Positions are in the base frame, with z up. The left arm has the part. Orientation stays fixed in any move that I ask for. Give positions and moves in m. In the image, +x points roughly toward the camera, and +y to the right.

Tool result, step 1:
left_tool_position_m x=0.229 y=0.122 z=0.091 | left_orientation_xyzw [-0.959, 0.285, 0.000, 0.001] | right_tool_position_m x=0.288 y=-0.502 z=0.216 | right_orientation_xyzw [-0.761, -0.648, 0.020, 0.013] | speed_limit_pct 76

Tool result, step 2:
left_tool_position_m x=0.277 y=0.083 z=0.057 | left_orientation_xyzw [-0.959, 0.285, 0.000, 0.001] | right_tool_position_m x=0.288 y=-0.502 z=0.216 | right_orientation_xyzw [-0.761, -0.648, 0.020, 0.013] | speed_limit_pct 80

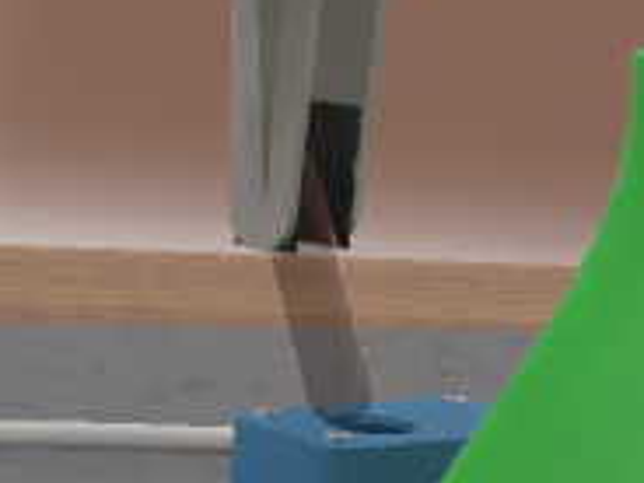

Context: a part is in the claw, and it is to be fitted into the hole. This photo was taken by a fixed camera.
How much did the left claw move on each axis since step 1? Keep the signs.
x=0.048 y=-0.039 z=-0.034
